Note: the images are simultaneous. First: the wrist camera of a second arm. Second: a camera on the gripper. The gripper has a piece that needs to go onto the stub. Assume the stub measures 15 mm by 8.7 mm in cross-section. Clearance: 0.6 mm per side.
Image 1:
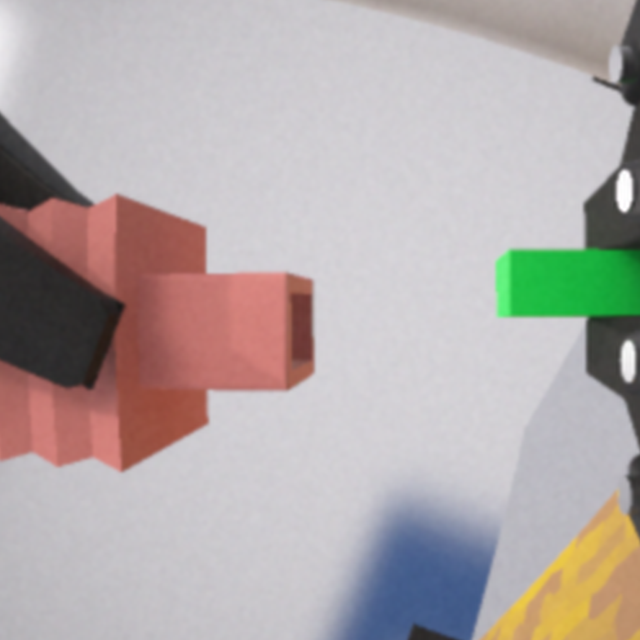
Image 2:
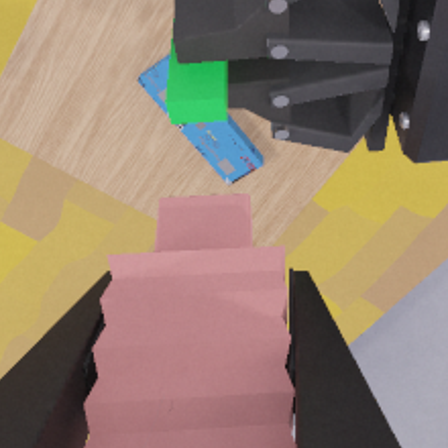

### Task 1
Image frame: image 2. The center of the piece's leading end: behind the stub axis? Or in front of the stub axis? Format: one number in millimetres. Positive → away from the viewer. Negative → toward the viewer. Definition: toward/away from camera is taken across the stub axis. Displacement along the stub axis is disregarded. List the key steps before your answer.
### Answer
Image 2: leading end at (207, 211), stub at (196, 111)
Image 1: leading end at (302, 329), stub at (502, 286)
Let g be the gap along the axis, d the offset away from image 2's camera, and s the offset to the right in image 2
s ≈ 3.7 mm
In image 2 it looks 24.0 mm out along the axis: 0.73 g + 0.68 d - 0.01 s = 24.0
In image 1 it looks 5.7 mm across the axis (down is positive): 0.99 d + 0.1 s = 5.7
Solving: g = 27.9 mm, d = 5.4 mm
Answer: 5.4
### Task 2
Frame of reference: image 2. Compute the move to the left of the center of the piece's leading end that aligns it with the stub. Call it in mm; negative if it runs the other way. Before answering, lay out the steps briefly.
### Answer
Leading end at (207, 211), stub at (196, 111)
Gap along the axis ≈ 27.8 mm
Pushed straight on, it lands at (210, 125)
Its miss has a component of 14.0 px to the right
Scale that way ≈ 3.77 px/mm
Offset = 14.0 / 3.77 = 3.7 mm
Answer: 3.7
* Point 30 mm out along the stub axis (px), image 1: (290, 287)
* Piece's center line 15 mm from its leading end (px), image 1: (199, 329)
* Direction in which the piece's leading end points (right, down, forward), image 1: [1.00, -0.01, -0.03]
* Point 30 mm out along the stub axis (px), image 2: (191, 206)
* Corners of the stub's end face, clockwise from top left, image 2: (165, 102), (223, 98), (226, 120), (171, 124)
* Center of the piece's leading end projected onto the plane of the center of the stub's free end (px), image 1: (505, 328)
